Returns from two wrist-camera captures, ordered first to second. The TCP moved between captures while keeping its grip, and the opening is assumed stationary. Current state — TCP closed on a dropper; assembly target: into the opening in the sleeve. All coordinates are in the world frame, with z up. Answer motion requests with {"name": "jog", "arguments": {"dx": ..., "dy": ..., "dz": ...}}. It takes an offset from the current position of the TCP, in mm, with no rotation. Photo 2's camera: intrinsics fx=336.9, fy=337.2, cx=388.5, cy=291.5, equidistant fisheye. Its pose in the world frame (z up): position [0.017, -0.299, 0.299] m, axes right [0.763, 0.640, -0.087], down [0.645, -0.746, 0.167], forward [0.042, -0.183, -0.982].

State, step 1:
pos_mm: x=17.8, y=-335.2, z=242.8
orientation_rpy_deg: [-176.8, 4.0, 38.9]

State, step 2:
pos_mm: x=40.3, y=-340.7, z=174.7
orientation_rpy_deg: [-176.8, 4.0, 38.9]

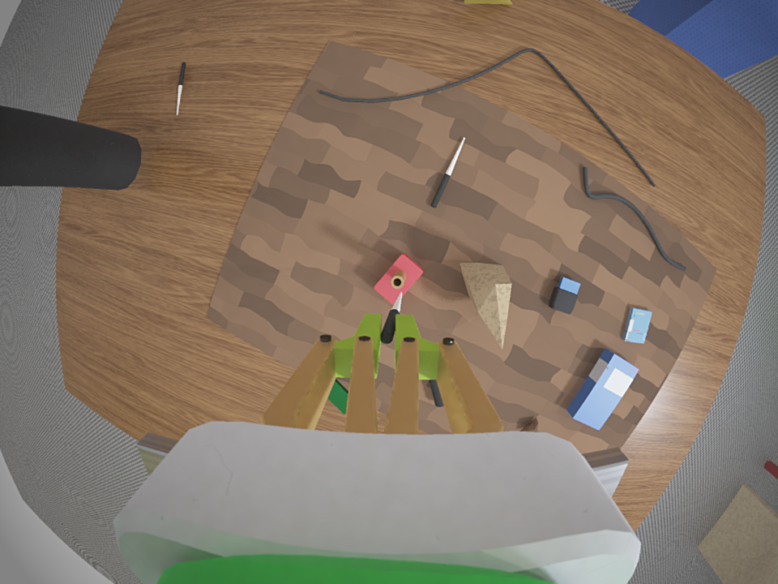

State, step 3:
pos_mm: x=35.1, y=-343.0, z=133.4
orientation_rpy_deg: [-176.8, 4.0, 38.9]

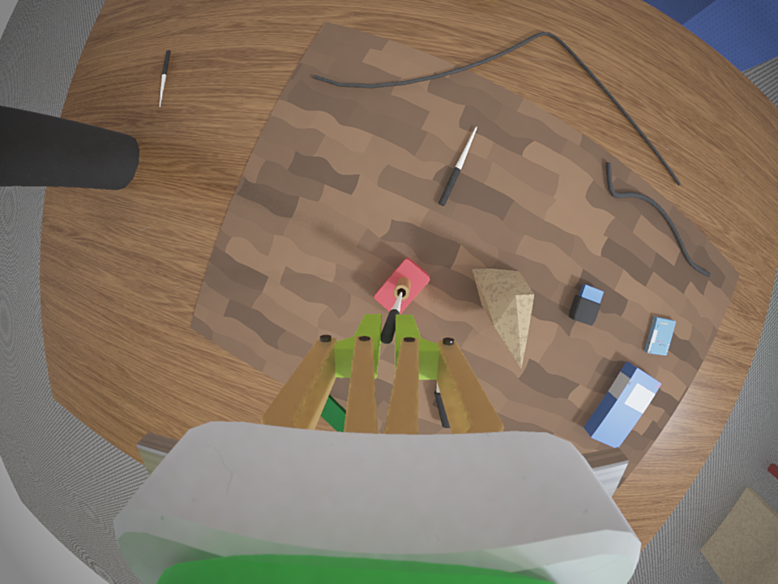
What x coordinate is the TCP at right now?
35.1
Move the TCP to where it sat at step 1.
{"name": "jog", "arguments": {"dx": -17.3, "dy": 7.8, "dz": 109.4}}
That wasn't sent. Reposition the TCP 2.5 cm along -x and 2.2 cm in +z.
{"name": "jog", "arguments": {"dx": -25.0, "dy": 0.0, "dz": 22.0}}
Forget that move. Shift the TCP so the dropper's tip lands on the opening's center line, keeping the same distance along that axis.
{"name": "jog", "arguments": {"dx": 0.0, "dy": -0.1, "dz": 0.0}}
